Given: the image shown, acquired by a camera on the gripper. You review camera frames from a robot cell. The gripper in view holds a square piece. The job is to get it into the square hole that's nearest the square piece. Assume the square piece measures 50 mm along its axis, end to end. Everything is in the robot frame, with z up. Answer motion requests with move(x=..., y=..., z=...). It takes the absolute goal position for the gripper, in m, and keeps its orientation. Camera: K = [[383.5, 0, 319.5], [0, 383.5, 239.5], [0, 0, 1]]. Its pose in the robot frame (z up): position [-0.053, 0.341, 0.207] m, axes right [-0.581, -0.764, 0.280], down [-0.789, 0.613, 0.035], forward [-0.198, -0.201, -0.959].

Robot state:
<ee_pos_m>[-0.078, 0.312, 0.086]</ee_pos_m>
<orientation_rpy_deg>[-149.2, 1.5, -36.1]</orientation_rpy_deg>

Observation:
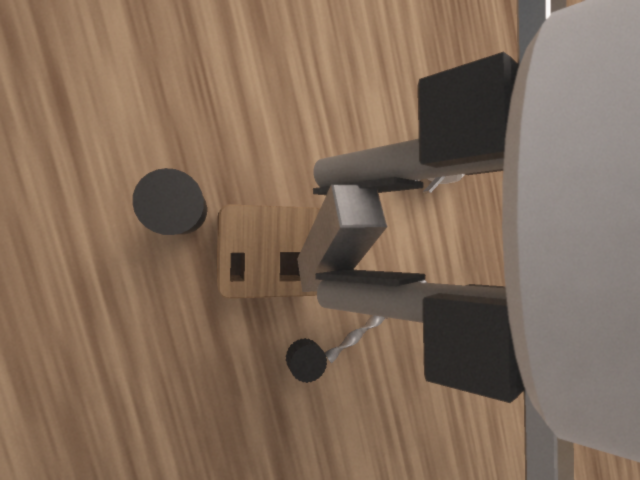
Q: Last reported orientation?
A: [-149.2, 1.5, -36.1]
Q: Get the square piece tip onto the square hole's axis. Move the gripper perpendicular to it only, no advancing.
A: move(x=-0.078, y=0.313, z=0.086)
